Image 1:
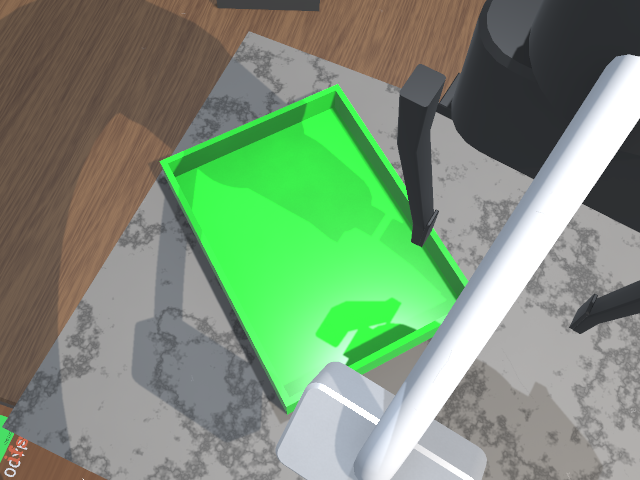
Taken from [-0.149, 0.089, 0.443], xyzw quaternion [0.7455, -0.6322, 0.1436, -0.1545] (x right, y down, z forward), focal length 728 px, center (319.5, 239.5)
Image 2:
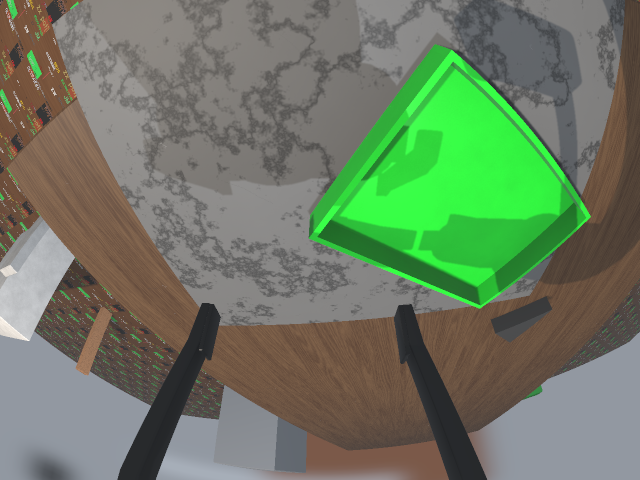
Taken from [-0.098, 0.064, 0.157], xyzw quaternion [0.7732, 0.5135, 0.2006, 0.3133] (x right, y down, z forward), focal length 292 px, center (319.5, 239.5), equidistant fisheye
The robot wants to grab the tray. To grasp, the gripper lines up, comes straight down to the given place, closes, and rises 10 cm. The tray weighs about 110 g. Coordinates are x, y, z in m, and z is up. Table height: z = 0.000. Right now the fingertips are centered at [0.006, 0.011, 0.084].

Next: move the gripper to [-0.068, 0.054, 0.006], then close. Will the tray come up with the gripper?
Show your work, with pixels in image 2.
Open fingertips: [245, 82] and [411, 81]
Their height above the table: 0.006 m
Way in: a finger hits the tray at [422, 87].
Answer: No.

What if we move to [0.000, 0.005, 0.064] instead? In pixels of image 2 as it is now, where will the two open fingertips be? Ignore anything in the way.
[211, 274] and [375, 274]

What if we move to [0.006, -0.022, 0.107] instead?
[162, 355] and [330, 368]
